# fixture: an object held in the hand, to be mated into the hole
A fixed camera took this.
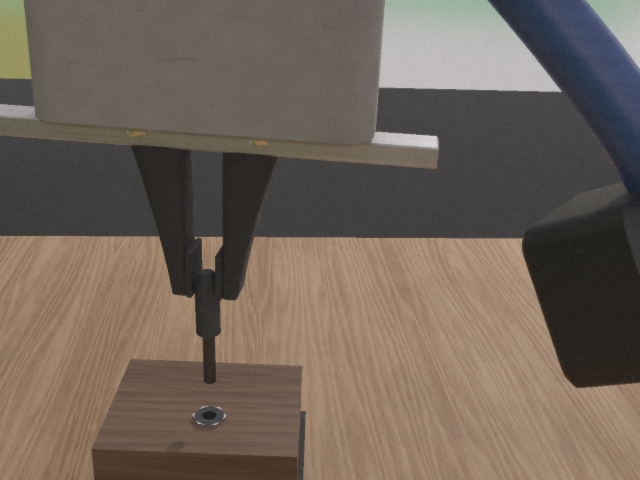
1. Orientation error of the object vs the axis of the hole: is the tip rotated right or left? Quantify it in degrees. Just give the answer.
Right, 1 degree

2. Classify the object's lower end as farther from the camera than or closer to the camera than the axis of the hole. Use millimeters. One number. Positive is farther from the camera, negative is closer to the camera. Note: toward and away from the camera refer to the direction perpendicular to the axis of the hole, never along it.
3.3

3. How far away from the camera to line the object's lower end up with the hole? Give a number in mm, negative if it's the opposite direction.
-3.3
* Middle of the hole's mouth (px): [209, 415]
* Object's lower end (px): [210, 381]
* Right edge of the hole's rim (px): [216, 415]
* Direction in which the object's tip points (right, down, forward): [-0.02, 0.93, 0.37]
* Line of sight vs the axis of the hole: 54 degrees
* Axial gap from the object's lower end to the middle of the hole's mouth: 10.6 mm
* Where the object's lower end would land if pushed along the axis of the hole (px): [210, 409]
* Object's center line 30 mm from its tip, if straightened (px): [208, 298]
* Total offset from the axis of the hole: 3.3 mm
